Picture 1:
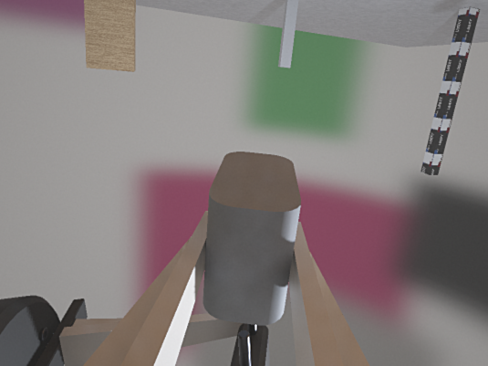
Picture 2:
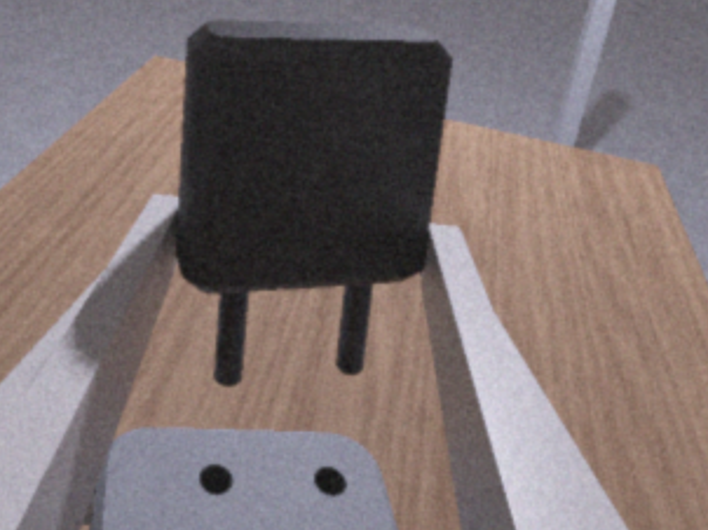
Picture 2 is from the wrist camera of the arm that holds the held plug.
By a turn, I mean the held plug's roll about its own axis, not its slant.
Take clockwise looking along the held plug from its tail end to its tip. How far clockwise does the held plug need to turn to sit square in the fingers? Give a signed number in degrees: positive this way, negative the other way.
17.7

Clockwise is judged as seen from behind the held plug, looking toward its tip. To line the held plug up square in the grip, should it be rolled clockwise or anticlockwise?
Clockwise

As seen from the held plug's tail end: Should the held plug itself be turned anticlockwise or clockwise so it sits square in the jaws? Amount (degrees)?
17.7° clockwise

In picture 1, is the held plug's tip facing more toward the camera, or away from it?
Toward
